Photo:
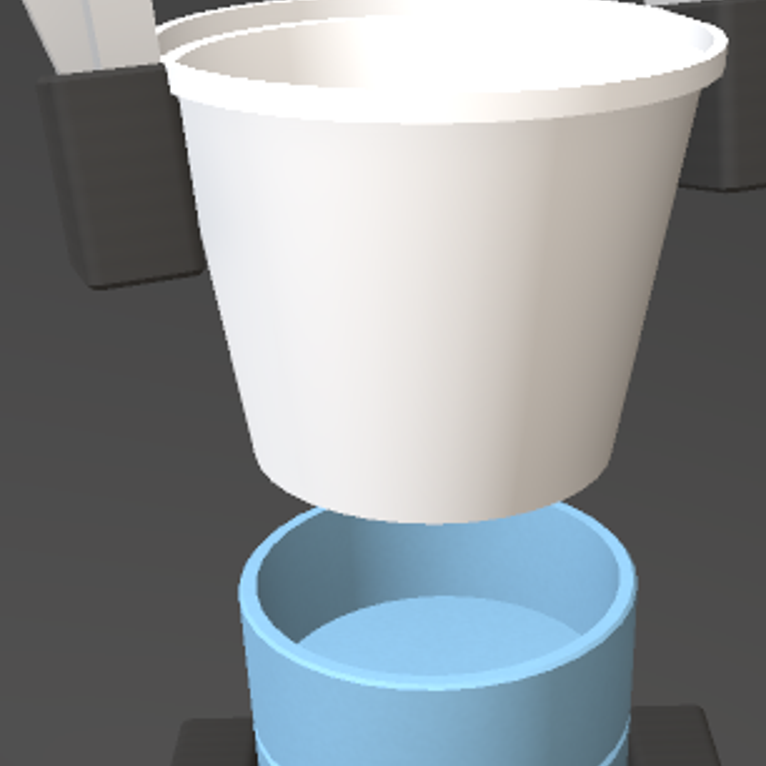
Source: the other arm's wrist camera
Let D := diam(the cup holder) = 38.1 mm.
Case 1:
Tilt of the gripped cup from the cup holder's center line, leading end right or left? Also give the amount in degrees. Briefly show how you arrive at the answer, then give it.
Leading end at (432, 440)
30 mm back along its center line: (432, 122)
If it were straight, that would be at (423, 124)
The difference has a component of 9.3 px right
At about 11.6 px/mm, that's 9.3 / 11.6 = 0.8 mm
Its rear end leans asin(0.8 / 30) = 2° that way, so its leading end points left
Final answer: 2 deg left

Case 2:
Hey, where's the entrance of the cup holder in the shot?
(437, 571)

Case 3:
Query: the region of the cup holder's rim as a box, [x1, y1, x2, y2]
[256, 487, 619, 675]

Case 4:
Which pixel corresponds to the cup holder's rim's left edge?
(256, 576)

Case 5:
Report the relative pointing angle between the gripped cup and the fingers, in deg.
11

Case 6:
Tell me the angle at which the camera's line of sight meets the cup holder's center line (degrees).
59

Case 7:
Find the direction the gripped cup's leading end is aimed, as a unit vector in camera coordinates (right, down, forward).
[0.01, 0.86, 0.51]

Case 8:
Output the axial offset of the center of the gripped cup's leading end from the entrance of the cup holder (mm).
16.5

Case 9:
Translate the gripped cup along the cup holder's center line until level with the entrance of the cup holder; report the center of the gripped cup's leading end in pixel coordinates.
(437, 584)
